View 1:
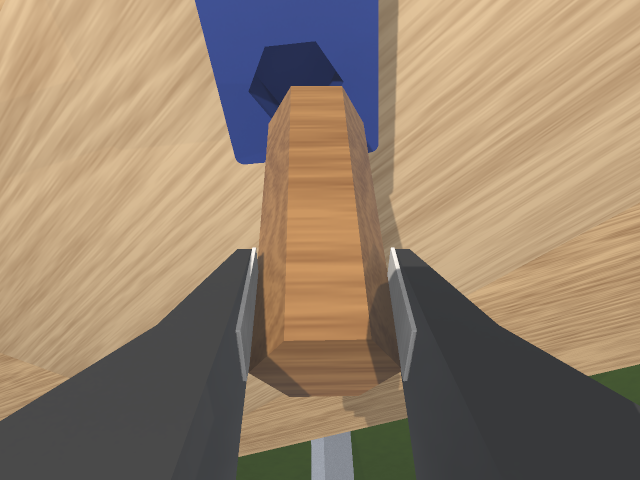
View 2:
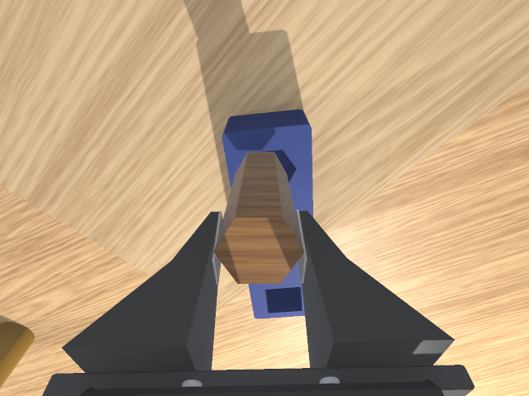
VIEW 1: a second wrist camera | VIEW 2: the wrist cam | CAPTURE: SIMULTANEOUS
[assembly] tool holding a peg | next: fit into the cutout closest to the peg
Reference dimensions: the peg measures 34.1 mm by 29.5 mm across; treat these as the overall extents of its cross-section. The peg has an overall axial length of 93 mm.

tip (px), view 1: (316, 123)
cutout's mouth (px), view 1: (295, 86)
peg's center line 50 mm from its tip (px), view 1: (320, 227)
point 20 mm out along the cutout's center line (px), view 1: (294, 110)
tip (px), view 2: (261, 173)
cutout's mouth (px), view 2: (271, 171)
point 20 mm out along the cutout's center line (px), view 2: (272, 184)
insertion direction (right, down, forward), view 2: [0.00, -0.51, 0.86]
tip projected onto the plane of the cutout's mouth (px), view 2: (261, 163)
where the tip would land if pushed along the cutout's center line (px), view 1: (315, 102)

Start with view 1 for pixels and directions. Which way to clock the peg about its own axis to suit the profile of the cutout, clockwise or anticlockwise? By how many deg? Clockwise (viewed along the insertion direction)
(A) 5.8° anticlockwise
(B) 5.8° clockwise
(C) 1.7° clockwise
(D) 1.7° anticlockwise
A

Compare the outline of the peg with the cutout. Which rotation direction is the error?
Clockwise

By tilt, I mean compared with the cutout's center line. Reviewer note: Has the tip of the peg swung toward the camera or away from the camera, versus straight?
The tip has swung 7.2° toward the camera.

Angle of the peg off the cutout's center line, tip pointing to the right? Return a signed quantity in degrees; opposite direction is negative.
-0.2

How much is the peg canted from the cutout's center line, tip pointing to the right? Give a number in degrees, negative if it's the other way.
-0.2

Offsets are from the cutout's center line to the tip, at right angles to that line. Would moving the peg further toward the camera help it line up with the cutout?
Yes
